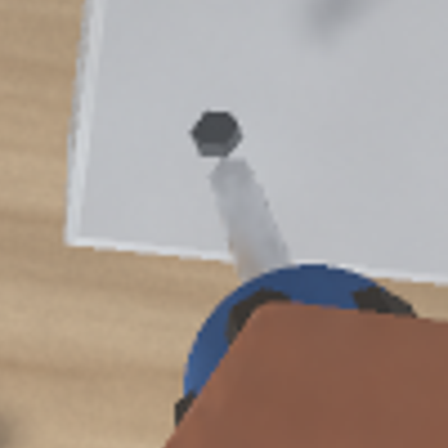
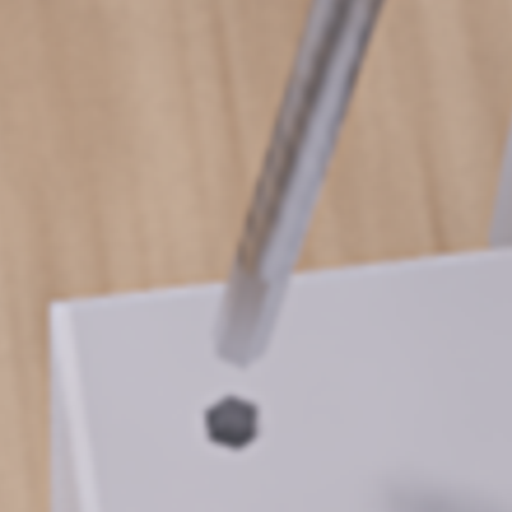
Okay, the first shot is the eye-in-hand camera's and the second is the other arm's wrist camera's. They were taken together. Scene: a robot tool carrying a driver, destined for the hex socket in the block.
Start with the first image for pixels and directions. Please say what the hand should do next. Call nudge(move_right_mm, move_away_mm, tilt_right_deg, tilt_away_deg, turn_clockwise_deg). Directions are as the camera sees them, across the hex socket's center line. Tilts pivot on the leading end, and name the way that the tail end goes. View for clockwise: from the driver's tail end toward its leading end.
nudge(-0.6, -0.8, -2, 6, 0)
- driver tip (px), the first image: (231, 178)
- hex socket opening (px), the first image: (216, 134)
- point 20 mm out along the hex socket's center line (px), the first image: (227, 200)
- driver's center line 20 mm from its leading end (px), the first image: (247, 220)
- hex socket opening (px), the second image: (233, 422)
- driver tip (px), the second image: (237, 345)
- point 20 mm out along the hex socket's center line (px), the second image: (253, 256)
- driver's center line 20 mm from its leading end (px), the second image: (299, 153)
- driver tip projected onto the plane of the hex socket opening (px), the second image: (227, 434)
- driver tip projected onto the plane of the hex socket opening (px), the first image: (225, 142)
